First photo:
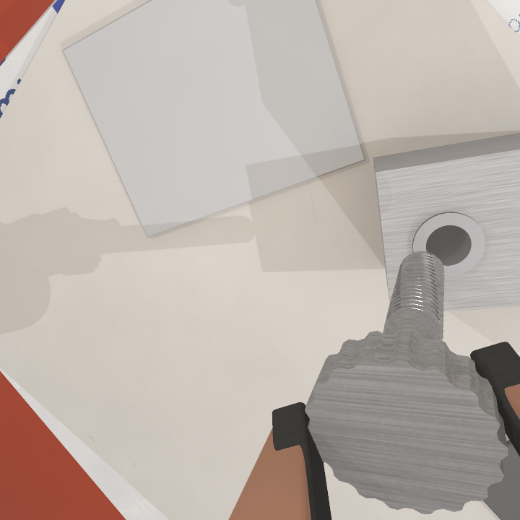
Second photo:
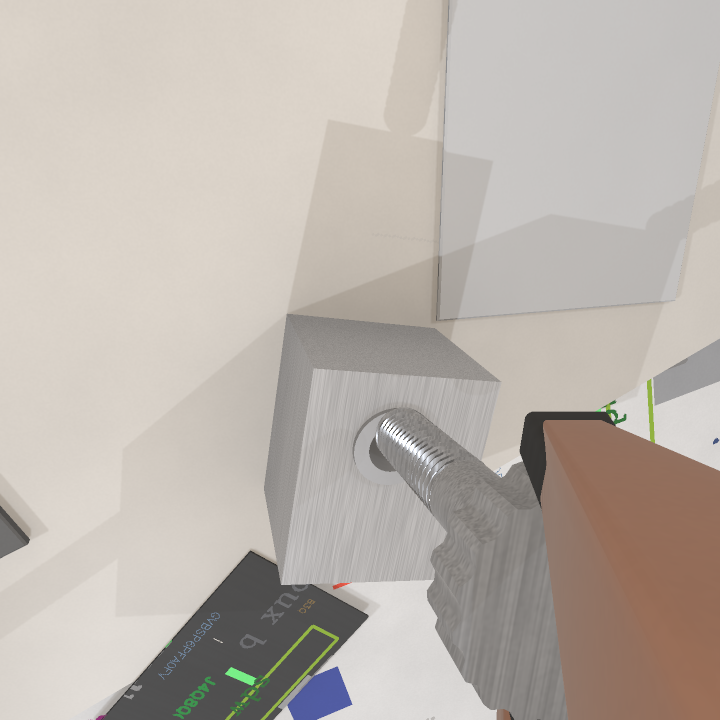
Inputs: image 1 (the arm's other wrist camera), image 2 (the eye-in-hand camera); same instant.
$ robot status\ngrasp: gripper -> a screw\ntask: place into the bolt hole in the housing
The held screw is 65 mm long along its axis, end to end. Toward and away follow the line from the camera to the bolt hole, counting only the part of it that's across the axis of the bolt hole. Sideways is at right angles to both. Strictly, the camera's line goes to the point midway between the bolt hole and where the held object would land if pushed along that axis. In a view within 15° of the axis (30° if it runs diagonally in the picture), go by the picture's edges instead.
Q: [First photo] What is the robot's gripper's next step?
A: Swing the screw's tail end 10° right, pivoting on its leading end. Move the screw 9 mm right. Then push it straight in.
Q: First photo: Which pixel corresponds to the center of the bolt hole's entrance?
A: (448, 245)
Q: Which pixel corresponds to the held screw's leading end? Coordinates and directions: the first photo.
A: (421, 270)
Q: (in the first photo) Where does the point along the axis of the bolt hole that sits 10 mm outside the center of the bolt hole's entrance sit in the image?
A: (455, 256)
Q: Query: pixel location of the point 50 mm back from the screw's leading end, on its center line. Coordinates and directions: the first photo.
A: (405, 380)
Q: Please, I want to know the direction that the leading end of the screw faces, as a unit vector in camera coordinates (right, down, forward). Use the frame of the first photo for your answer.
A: [0.38, -0.38, 0.85]
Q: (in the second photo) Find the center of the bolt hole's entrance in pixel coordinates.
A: (394, 448)
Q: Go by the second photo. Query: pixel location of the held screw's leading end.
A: (401, 433)
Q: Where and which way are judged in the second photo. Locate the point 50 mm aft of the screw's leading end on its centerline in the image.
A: (512, 543)
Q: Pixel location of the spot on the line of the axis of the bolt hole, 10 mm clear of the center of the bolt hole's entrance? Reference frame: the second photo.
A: (408, 470)
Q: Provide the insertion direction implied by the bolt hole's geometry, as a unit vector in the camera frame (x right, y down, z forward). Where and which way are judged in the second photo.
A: [-0.24, -0.34, 0.91]
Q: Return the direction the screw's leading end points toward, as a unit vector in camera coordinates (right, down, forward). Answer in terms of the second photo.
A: [-0.23, -0.18, 0.96]
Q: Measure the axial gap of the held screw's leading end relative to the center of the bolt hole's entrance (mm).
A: 10 mm
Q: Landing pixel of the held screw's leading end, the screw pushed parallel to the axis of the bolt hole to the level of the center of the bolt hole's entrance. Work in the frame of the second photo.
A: (388, 414)
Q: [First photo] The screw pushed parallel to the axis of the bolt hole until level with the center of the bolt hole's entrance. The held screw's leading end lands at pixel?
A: (417, 259)
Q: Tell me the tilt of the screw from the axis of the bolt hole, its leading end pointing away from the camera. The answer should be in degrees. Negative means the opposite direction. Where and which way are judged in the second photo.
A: 9
